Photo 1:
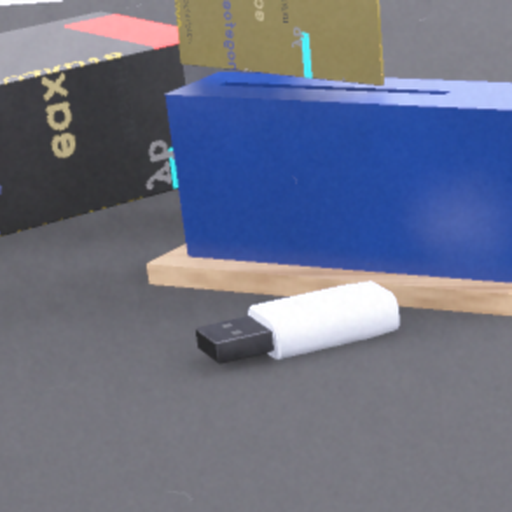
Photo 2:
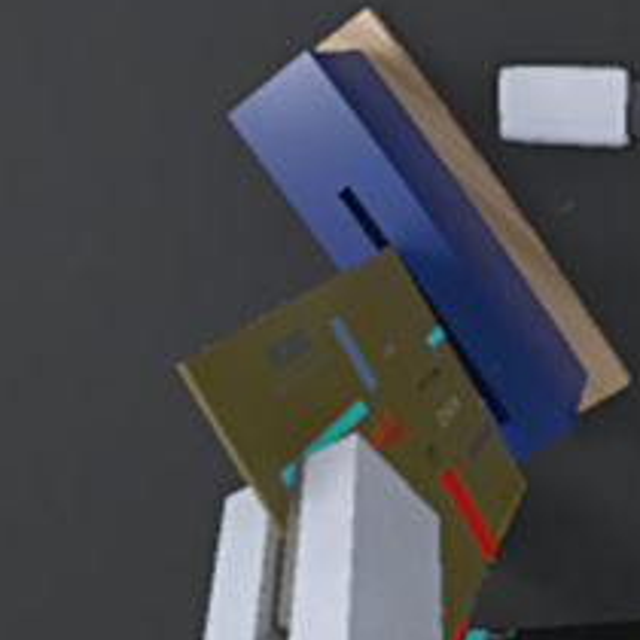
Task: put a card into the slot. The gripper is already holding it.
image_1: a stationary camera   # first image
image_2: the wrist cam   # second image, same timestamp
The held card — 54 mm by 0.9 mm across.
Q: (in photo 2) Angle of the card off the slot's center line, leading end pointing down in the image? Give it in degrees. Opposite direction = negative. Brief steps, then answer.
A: Leading end at (459, 367)
50 mm back along its center line: (382, 455)
If it were straight, that would be at (392, 463)
The difference has a component of 7.1 px up in the image
At about 6.1 px/mm, that's 7.1 / 6.1 = 1.2 mm
Its back end leans asin(1.2 / 50) = 1° that way, so its leading end points down in the image
Answer: 1

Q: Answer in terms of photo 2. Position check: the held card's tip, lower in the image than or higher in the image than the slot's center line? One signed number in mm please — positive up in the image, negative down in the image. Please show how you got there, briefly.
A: Leading end at (459, 367), slot at (426, 307)
Gap along the axis ≈ 2.2 mm
Pushed straight in, it lands at (461, 364)
Its miss has a component of 53.0 px down in the image
Scale that way ≈ 4.91 px/mm
Offset = 53.0 / 4.91 = 10.8 mm
Answer: -10.8

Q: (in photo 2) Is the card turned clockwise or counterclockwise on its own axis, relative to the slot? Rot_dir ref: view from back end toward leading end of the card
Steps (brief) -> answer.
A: Across its leading end, its midline runs from (393, 252) to (521, 479)
Matched to the slot, that would run from (384, 258) to (531, 474)
So it's rolled about 5° clockwise
Answer: clockwise

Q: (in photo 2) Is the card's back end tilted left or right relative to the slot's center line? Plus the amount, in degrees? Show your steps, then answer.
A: Leading end at (459, 367)
50 mm back along its center line: (382, 455)
If it were straight, that would be at (392, 463)
The difference has a component of 9.3 px left
At about 6.42 px/mm, that's 9.3 / 6.42 = 1.4 mm
Its back end leans asin(1.4 / 50) = 2° that way, so its leading end points right
Answer: left, 2 degrees

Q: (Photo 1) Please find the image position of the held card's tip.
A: (280, 74)

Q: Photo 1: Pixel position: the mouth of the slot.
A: (331, 88)

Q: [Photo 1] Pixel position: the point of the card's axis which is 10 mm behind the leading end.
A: (276, 27)

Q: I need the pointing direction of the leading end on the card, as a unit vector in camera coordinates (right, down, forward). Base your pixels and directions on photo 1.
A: [0.04, 0.90, 0.44]

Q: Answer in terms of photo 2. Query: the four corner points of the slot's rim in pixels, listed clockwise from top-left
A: (336, 194), (348, 185), (513, 420), (501, 428)

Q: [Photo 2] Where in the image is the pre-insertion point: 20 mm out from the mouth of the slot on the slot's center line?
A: (400, 334)

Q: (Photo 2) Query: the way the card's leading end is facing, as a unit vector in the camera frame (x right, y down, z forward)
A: [0.34, -0.37, 0.87]

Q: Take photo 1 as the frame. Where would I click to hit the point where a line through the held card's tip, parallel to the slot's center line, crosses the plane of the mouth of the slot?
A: (281, 85)

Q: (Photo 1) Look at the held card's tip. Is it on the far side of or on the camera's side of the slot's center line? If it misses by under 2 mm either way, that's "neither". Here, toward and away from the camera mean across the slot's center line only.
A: far side
